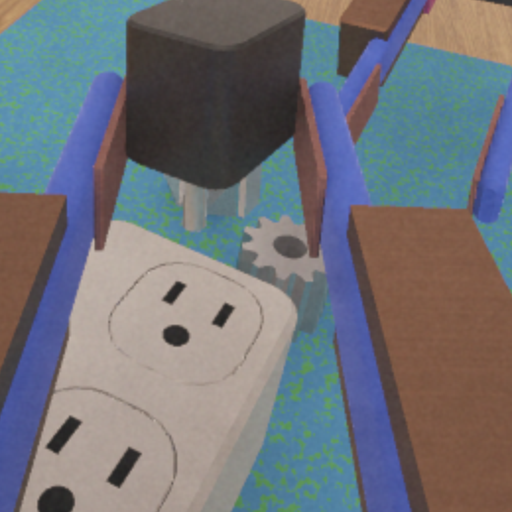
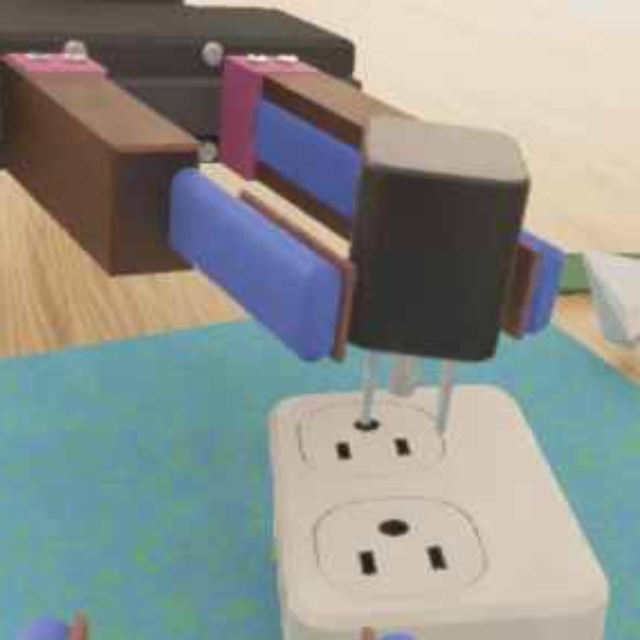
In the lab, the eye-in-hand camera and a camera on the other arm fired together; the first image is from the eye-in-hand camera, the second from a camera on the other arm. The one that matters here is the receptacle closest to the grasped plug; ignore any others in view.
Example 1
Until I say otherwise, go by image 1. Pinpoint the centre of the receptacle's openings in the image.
(188, 317)

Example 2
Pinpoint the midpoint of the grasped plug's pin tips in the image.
(209, 212)

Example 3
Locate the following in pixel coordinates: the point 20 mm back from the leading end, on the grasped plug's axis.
(214, 127)

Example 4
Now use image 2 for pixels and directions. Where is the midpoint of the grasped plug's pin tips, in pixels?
(401, 408)

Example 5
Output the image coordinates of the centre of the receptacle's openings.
(398, 544)

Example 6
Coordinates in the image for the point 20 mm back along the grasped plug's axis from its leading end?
(419, 299)

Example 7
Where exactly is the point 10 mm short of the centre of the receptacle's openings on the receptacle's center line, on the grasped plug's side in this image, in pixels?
(398, 499)

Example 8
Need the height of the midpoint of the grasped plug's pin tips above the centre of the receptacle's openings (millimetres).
28.7

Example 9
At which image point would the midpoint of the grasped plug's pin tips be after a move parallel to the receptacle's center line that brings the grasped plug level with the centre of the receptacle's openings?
(399, 545)

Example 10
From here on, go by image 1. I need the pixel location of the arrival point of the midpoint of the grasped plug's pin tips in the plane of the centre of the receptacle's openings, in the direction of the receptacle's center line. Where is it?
(188, 317)

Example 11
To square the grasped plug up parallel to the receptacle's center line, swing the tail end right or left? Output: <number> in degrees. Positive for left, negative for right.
-7.3

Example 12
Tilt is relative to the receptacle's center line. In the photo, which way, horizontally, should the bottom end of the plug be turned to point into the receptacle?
Left

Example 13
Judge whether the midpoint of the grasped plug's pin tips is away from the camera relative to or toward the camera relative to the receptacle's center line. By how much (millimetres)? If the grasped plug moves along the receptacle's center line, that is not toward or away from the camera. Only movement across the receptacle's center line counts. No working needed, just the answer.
0.2 mm away

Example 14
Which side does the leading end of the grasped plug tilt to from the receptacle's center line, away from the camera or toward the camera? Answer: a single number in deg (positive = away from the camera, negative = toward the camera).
-2.5

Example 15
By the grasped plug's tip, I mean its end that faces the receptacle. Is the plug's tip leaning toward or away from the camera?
It's leaning toward the camera.

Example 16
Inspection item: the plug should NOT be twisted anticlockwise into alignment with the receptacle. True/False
False

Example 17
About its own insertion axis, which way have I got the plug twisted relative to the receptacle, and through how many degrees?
Clockwise, through 7.8 degrees.

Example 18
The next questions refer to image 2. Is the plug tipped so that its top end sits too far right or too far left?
right

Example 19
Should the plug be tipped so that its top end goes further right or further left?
left

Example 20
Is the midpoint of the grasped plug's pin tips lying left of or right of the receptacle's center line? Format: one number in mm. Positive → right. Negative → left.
0.2
